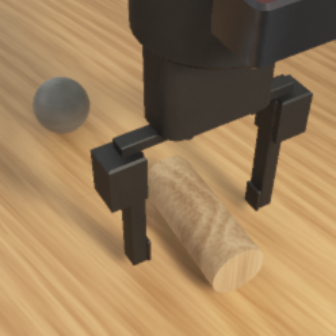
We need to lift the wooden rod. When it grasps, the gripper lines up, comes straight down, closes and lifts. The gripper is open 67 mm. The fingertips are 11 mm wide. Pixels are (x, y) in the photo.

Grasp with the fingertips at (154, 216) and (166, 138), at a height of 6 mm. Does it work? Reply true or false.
false
